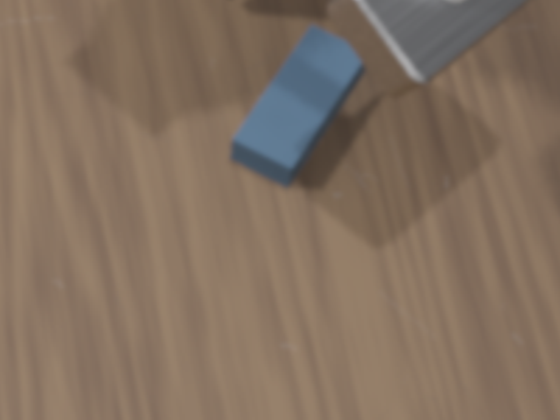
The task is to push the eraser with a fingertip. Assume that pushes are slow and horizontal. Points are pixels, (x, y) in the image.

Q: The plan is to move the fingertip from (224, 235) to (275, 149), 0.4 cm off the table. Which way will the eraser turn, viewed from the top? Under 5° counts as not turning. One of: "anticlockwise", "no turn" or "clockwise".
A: no turn
